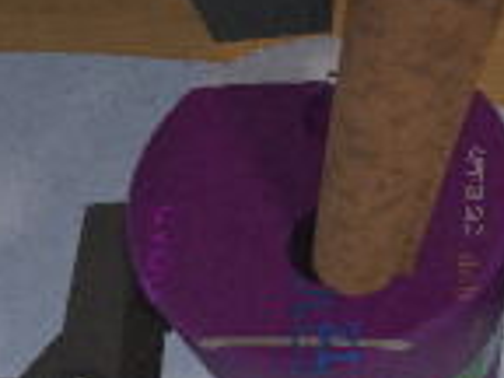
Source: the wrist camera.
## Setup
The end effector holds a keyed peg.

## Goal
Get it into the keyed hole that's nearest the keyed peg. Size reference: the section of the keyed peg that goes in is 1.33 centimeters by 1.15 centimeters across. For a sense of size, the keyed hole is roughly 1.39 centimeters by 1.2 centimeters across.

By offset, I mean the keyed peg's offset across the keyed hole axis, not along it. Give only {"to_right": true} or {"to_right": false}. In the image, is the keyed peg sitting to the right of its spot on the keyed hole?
{"to_right": true}
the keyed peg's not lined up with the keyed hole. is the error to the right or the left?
to the right
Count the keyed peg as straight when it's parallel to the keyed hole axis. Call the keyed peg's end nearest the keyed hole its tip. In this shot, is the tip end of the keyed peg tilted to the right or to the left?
It's tilted to the left.
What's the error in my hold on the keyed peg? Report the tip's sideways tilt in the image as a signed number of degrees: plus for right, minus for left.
-12°
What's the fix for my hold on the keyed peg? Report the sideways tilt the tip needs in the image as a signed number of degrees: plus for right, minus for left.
12°
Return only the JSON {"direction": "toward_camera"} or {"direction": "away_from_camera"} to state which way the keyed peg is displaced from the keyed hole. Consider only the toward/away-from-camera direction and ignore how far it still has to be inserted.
{"direction": "toward_camera"}
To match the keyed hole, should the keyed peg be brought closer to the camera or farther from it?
Farther
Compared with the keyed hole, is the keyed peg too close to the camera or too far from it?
Too close
